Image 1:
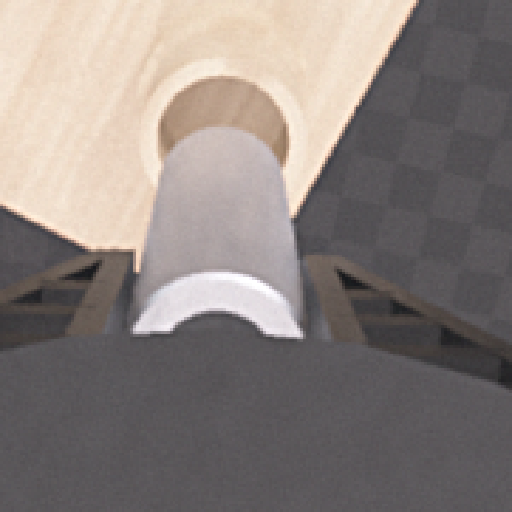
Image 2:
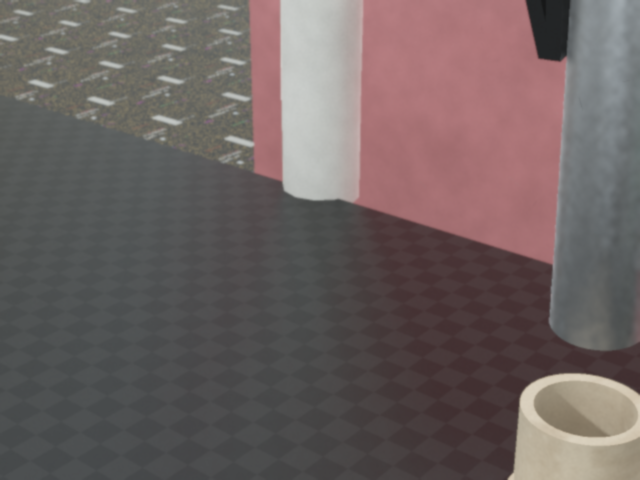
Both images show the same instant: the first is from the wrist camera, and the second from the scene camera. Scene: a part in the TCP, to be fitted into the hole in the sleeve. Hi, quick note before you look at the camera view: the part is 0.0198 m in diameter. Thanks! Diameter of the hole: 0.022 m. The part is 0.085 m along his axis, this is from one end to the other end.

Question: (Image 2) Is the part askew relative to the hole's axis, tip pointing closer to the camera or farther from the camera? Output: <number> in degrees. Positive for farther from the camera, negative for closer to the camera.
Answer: +4
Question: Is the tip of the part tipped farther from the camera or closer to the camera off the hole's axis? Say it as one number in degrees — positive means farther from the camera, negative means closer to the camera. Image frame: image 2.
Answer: +4
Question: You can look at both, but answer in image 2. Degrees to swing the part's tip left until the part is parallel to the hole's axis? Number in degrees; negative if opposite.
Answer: +1
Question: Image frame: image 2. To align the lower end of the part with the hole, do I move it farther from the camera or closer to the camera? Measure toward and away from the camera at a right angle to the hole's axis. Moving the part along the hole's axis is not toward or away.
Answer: closer
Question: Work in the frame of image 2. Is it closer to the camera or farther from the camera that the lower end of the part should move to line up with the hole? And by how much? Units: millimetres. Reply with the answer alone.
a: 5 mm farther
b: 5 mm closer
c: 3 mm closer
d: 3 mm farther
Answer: c
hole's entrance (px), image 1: (223, 141)
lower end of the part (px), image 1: (221, 190)
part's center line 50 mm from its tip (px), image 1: (219, 276)
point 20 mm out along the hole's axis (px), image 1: (221, 175)
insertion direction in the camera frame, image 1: [-0.05, -0.41, 0.91]
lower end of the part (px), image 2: (597, 323)
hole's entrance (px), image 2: (585, 407)
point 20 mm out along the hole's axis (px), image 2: (594, 326)
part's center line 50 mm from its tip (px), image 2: (618, 98)
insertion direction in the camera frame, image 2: [0.00, 0.91, 0.42]
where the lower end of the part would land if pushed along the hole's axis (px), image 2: (588, 401)
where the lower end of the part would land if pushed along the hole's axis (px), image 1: (223, 157)
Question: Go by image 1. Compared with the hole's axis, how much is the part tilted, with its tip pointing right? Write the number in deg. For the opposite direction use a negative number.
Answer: 0
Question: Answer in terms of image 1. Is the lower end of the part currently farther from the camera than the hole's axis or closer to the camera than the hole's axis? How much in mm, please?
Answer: farther, 3 mm
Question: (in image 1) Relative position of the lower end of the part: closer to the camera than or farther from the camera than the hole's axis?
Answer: farther
